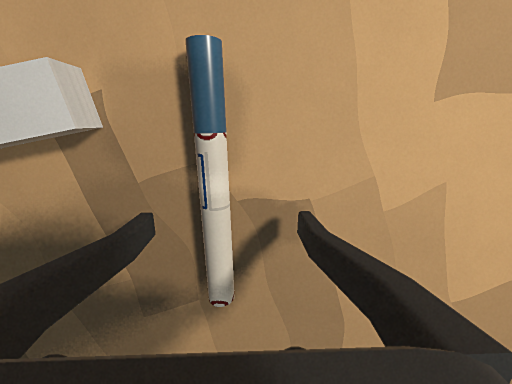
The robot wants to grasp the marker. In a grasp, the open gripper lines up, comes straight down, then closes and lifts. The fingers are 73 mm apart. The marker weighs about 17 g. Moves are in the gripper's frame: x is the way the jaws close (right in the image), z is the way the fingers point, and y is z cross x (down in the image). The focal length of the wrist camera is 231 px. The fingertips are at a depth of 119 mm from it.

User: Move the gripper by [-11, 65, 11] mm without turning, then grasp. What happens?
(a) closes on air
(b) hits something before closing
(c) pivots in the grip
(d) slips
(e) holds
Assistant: a

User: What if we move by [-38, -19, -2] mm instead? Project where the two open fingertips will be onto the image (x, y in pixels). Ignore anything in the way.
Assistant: [64, 190] and [222, 189]

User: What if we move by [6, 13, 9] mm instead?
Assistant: [173, 238] and [302, 237]
